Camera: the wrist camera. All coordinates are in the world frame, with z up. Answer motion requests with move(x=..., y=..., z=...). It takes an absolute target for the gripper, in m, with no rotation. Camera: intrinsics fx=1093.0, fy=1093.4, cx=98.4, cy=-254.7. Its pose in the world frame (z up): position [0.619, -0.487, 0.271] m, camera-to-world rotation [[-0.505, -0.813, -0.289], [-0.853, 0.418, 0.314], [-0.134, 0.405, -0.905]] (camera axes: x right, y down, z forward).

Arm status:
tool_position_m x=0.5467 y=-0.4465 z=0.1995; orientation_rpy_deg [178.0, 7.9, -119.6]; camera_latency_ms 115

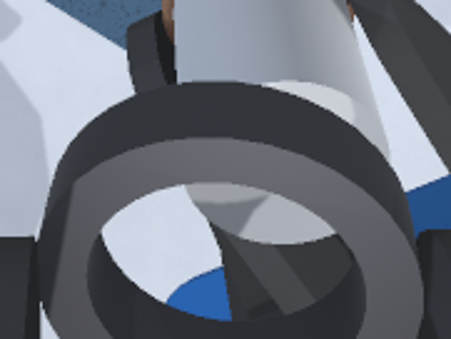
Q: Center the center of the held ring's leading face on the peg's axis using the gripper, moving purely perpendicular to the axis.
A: move(x=0.5445, y=-0.4523, z=0.1988)
